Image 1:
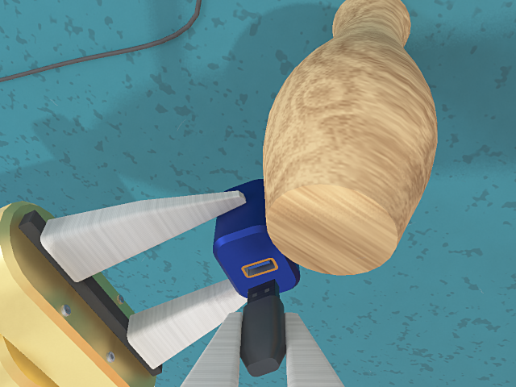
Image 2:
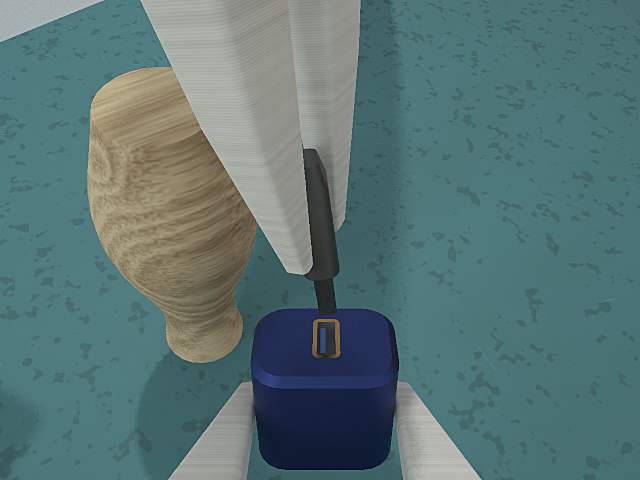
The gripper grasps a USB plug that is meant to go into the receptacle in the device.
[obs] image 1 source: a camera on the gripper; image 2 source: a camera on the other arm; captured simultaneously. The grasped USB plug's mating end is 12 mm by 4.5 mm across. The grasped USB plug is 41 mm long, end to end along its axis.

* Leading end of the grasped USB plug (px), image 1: [263, 287]
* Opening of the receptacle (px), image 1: [259, 267]
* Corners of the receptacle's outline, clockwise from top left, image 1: [243, 268], [271, 259], [276, 267], [248, 276]
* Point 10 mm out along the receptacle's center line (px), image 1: [259, 285]
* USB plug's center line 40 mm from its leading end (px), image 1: [262, 365]
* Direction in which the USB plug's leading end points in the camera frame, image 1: [0.01, -0.45, 0.90]
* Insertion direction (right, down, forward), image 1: [-0.01, -0.56, 0.83]
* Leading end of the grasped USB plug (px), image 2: [327, 300]
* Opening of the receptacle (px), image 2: [326, 337]
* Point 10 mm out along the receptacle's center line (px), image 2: [326, 310]
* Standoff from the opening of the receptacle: 12.0 mm
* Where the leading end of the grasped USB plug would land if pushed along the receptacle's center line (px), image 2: [326, 333]
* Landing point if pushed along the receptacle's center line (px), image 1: [263, 267]

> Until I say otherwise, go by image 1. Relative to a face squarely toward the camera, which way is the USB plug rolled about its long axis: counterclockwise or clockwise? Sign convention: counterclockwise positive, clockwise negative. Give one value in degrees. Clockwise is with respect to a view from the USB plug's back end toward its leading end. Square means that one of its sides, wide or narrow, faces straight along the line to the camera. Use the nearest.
26

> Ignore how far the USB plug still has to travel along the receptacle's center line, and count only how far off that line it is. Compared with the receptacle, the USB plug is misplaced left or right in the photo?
Right

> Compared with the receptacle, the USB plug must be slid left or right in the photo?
Left

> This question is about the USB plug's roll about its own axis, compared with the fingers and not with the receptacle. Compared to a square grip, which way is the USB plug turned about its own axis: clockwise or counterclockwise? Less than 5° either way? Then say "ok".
Counterclockwise

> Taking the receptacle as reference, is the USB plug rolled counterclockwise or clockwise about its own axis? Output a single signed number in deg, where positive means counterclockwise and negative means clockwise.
3

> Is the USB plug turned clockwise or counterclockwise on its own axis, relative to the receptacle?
Counterclockwise

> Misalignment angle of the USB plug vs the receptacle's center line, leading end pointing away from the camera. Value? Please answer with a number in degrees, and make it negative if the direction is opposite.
8
